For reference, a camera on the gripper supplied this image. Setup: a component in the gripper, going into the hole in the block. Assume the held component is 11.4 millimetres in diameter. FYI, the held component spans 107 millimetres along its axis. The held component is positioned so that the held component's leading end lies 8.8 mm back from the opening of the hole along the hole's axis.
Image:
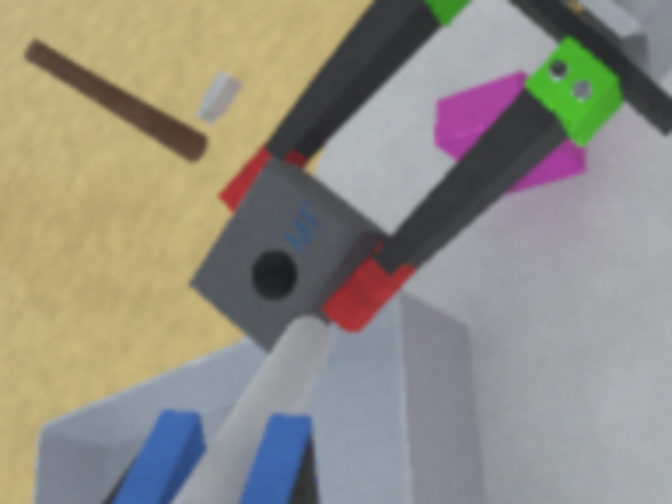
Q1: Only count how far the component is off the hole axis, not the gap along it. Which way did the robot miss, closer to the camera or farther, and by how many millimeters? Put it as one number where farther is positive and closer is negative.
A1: -13.8 mm

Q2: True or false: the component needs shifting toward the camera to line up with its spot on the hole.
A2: False

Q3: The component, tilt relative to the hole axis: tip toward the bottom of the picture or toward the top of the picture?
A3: up

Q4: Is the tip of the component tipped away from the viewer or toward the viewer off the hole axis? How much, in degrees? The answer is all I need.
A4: away, 15°

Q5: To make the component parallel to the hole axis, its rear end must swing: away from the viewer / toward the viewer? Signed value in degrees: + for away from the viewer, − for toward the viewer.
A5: +15

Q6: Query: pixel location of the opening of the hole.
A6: [274, 275]

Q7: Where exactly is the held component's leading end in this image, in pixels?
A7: [308, 339]

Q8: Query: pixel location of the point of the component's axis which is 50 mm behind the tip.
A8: [270, 407]

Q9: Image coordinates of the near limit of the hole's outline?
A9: [297, 275]

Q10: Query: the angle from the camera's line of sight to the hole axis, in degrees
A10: 26°

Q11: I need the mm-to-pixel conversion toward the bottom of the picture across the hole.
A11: 3.9

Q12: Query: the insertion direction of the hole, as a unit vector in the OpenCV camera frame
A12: [0.23, 0.07, 0.97]

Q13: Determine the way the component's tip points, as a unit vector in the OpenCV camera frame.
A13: [-0.03, -0.16, 0.99]

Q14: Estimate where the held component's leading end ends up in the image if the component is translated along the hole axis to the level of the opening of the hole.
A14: [323, 338]

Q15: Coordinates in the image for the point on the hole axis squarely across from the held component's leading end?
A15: [258, 274]

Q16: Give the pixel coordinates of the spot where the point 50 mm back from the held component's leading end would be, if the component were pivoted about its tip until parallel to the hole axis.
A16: [204, 345]
